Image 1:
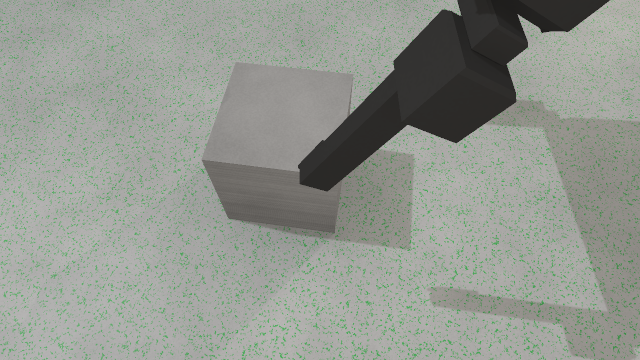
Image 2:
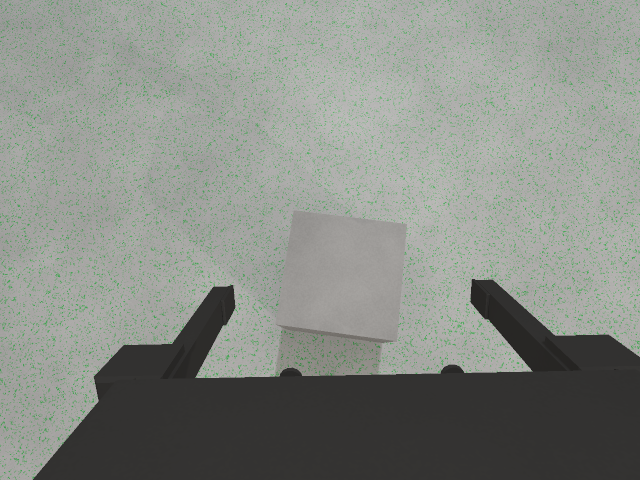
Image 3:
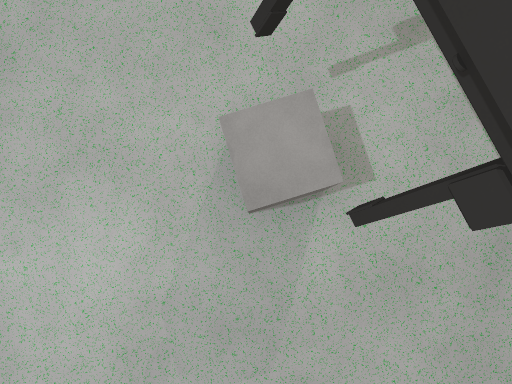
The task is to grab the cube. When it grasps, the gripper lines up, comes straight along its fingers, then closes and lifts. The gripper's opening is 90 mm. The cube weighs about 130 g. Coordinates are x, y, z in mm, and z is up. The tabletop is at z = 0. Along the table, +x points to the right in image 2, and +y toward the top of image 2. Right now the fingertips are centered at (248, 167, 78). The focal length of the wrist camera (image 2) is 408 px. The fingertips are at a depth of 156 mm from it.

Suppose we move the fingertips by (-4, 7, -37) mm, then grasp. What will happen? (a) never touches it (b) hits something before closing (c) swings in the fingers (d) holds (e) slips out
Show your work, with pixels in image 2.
Open fingertips: (245, 290) and (435, 285)
Their height above the table: 41 mm
Way in: clear.
The fingers overlap it by 16 mm from their tips.
Width at the pads: 55 mm
Once gripped, the pads press on it about 10° from head-on.
Weight: about 130 g
Center of mass: (341, 282)
The pads can hold that.
Answer: d
